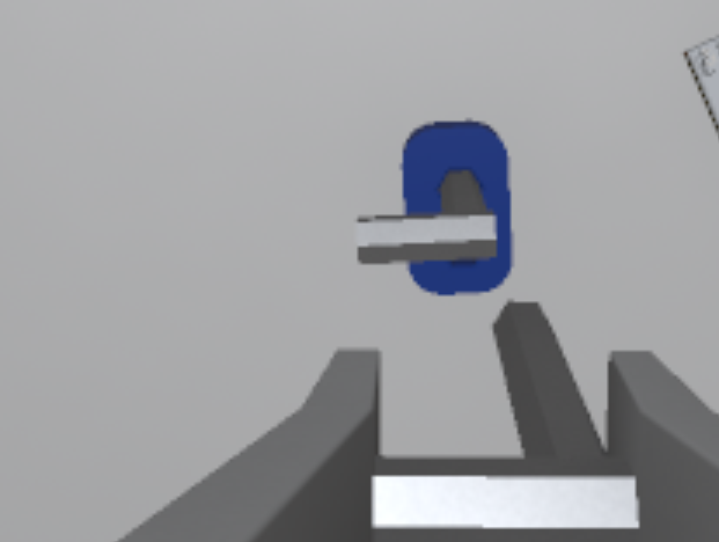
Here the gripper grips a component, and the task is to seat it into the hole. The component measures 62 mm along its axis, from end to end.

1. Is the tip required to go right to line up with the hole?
no

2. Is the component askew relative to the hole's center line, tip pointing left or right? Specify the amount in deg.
left, 1°

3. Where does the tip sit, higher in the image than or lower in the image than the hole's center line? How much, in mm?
higher, 6.9 mm

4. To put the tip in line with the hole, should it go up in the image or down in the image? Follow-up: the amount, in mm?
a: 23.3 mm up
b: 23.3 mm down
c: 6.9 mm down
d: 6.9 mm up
c

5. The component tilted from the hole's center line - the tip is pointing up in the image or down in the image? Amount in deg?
0°
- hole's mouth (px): (462, 248)
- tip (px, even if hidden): (521, 325)
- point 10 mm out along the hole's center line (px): (464, 259)
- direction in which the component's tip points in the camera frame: [0.00, -0.16, 0.99]

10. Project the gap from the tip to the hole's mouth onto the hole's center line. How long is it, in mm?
Can't tell exactly from nearly end-on: probably 73 to 97 mm. A look from the side would help.
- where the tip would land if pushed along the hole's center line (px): (488, 218)
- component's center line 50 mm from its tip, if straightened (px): (566, 471)
